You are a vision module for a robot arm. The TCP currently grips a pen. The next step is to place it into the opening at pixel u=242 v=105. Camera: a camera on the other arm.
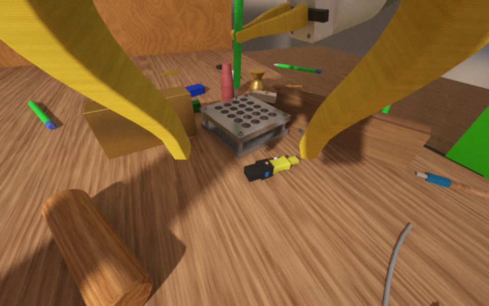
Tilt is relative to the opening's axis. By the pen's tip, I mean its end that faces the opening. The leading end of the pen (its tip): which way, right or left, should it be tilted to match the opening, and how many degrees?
Right, 2°
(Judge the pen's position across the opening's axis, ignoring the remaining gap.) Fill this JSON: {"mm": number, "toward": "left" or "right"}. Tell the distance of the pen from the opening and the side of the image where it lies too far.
{"mm": 7.8, "toward": "left"}
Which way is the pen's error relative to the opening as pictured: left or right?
Left
